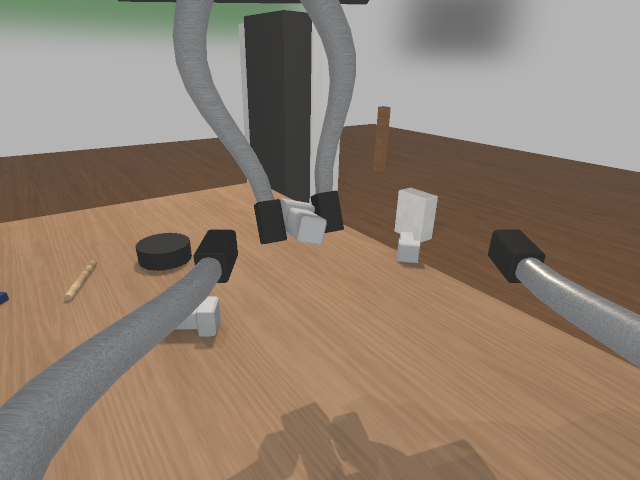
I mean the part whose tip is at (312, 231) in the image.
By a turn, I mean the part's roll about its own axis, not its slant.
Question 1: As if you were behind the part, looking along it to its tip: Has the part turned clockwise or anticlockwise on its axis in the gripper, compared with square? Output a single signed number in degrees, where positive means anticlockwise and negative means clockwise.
18
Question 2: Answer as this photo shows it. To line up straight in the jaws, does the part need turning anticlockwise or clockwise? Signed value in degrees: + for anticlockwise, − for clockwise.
18
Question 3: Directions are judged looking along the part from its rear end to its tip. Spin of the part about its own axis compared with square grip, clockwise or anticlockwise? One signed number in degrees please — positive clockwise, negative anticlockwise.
-18
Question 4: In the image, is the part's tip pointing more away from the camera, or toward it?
Toward
